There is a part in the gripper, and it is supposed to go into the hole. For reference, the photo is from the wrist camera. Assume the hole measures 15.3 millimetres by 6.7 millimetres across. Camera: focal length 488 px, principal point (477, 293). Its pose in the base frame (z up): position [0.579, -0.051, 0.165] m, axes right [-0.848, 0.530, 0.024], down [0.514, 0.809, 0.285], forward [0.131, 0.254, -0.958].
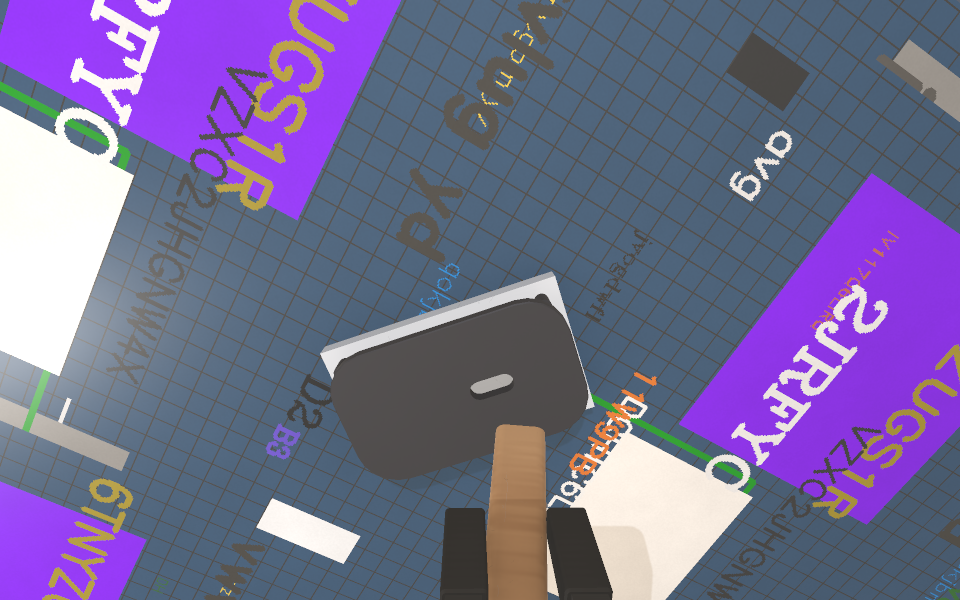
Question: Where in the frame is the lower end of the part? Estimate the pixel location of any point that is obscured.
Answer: (520, 432)

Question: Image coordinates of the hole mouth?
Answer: (492, 387)

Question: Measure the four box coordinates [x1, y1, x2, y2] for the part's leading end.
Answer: [496, 424, 544, 440]

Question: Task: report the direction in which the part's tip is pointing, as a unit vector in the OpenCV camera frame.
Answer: [0.10, -0.54, 0.84]

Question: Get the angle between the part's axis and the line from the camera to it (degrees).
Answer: 49

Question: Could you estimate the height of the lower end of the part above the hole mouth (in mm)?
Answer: 19

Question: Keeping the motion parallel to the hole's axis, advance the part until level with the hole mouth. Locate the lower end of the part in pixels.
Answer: (514, 401)

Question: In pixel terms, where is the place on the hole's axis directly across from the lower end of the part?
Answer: (495, 417)

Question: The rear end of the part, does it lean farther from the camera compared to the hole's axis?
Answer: yes

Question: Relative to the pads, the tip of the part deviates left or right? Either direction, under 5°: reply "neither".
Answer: right

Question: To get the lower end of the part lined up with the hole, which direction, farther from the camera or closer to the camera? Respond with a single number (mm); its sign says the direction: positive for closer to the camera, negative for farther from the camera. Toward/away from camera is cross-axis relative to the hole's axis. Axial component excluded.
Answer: 6

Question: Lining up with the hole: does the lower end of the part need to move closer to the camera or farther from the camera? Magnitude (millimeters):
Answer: 6 mm closer

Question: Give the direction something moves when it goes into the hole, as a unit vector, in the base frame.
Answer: [0.00, 0.00, -1.00]

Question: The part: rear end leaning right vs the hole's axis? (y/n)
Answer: no

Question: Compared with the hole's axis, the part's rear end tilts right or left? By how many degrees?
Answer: 10° left

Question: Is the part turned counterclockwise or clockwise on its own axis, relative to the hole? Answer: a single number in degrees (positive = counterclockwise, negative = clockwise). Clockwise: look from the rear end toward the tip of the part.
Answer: -19

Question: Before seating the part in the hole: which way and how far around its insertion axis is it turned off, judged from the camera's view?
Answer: clockwise 19°

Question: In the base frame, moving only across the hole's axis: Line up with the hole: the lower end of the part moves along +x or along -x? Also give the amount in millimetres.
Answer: 4 mm +x

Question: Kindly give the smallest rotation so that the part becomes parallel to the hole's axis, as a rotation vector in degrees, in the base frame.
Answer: [10, -15, 0]
